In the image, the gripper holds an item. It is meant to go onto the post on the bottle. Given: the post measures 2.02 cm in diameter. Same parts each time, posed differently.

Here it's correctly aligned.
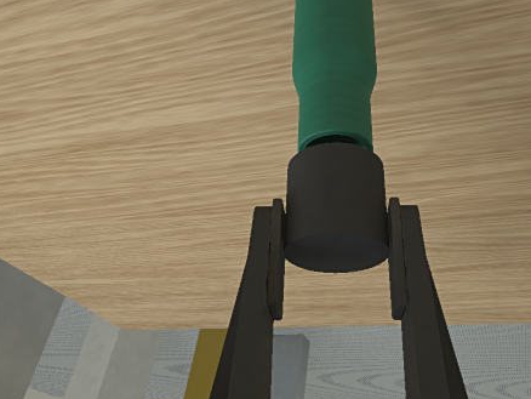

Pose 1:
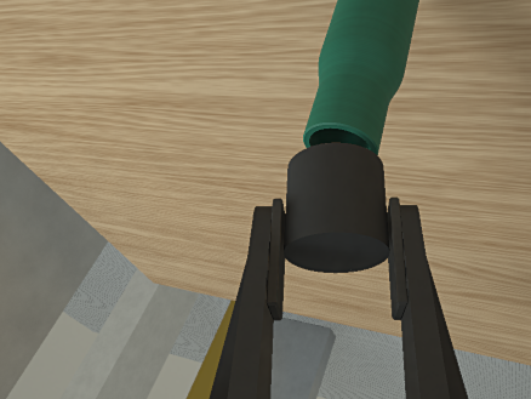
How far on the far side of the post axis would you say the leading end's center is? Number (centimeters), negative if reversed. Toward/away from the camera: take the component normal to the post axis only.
0.27
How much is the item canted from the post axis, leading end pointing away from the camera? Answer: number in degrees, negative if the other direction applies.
2
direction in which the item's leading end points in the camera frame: [0.00, -0.85, 0.53]
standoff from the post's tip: 0.50 cm

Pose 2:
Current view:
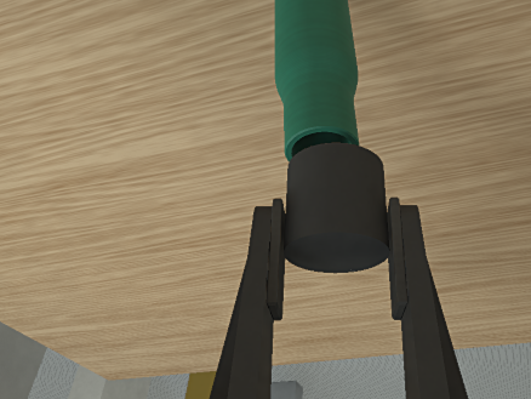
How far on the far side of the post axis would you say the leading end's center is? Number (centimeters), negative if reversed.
0.02
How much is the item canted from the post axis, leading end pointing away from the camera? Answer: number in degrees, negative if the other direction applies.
-4
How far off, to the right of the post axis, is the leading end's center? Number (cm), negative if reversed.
0.31
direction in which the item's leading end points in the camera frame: [0.00, -0.85, 0.53]
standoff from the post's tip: 0.59 cm

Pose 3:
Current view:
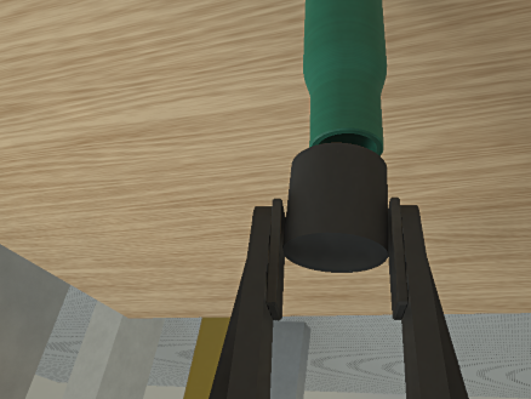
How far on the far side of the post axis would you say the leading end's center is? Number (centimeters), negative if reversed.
-0.18
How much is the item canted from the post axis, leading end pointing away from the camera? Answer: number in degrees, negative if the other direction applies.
1
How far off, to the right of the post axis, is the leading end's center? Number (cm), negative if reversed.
-0.20
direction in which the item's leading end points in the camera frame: [0.06, -0.85, 0.52]
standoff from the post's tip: 0.68 cm

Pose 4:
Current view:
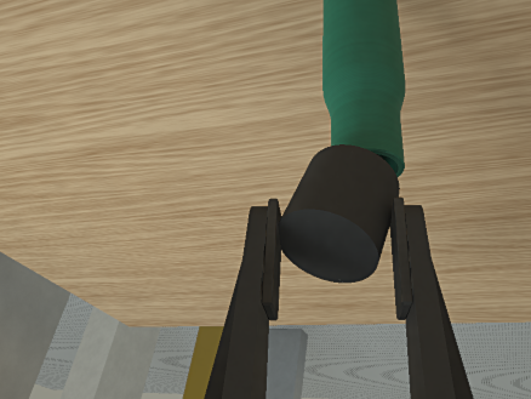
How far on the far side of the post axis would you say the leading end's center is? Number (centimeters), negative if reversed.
-0.30
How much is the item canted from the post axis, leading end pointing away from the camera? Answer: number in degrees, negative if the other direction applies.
18
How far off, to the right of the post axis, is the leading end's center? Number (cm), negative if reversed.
-0.41
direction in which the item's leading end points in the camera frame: [0.31, -0.64, 0.71]
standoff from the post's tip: 0.52 cm

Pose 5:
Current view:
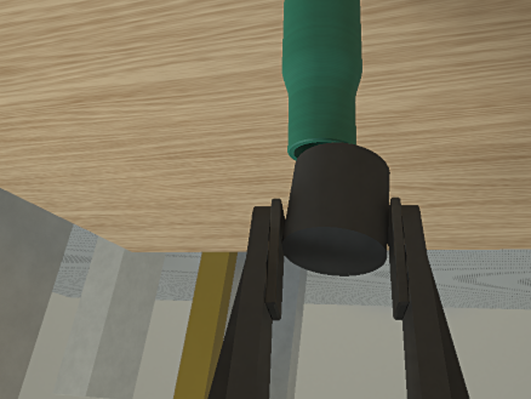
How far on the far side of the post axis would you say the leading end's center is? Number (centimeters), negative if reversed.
-1.16
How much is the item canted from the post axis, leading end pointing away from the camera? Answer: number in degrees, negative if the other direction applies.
14
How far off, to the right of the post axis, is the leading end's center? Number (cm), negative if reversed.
0.54
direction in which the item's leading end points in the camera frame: [0.10, -0.81, 0.58]
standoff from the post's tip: 1.02 cm
